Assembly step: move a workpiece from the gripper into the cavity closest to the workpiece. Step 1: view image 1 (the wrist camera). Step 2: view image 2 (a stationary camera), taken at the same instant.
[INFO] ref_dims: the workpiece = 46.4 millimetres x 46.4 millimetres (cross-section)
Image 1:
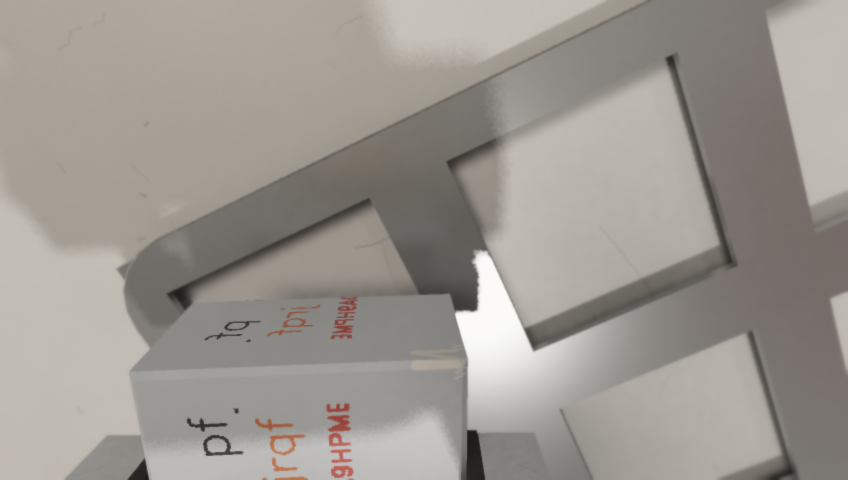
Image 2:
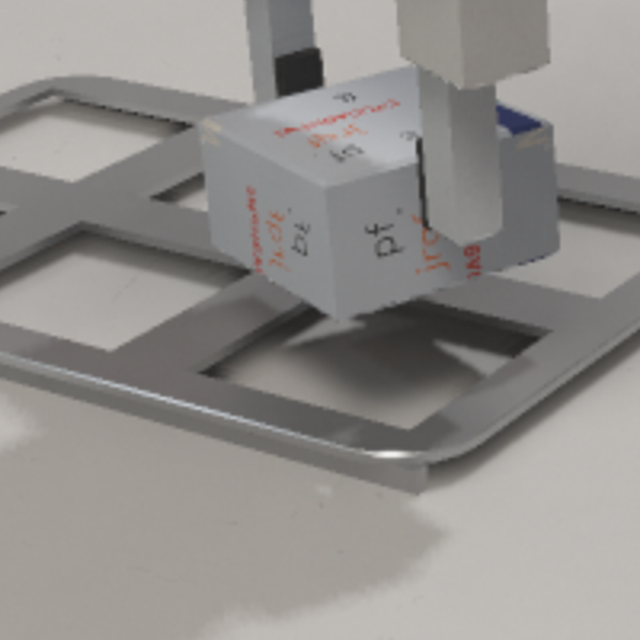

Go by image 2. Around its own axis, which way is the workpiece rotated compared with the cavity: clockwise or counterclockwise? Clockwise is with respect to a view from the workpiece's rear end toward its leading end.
Clockwise

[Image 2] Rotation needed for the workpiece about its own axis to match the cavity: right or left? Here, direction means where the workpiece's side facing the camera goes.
Right

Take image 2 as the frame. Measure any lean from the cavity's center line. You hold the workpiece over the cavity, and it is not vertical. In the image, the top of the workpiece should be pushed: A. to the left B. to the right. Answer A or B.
B

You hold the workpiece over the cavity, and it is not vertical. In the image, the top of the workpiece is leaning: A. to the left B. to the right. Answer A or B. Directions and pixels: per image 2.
A

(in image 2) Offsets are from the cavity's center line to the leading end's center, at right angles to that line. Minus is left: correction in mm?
-3 mm

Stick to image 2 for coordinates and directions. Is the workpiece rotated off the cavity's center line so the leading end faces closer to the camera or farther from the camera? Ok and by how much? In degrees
0 degrees

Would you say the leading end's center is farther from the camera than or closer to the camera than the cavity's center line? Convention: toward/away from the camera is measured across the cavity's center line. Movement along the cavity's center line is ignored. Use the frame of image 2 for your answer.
Farther

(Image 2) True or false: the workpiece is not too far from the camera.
False

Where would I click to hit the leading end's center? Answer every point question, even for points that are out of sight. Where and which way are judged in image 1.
[331, 405]

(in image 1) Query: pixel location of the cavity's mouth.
[321, 339]

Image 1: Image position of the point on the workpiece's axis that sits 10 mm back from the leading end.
[325, 438]

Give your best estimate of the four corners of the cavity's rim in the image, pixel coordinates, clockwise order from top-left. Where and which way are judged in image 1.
[166, 293], [369, 197], [464, 381], [281, 458]

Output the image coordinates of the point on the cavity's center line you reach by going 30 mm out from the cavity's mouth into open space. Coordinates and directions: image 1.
[294, 427]

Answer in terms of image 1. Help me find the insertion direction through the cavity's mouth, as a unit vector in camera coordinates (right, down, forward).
[-0.04, -0.32, 0.95]

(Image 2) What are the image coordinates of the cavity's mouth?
[371, 350]

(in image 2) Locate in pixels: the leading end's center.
[383, 252]

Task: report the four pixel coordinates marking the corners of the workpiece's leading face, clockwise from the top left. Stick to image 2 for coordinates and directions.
[219, 249], [422, 191], [553, 255], [339, 321]

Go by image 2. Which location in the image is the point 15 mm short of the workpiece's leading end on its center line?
[376, 175]

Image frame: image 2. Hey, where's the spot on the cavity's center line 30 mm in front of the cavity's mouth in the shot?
[366, 196]

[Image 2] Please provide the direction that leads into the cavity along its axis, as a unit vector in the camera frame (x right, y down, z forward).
[0.03, 0.92, 0.40]

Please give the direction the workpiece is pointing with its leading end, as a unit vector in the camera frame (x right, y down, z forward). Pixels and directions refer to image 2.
[0.07, 0.92, 0.39]

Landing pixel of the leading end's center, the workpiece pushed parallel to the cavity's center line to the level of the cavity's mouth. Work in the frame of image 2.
[386, 335]

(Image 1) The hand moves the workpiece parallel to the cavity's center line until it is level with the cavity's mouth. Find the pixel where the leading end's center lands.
[341, 360]

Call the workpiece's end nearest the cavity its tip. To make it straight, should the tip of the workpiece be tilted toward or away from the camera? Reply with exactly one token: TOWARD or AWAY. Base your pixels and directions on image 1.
TOWARD

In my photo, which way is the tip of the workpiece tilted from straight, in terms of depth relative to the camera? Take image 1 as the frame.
Away from the camera
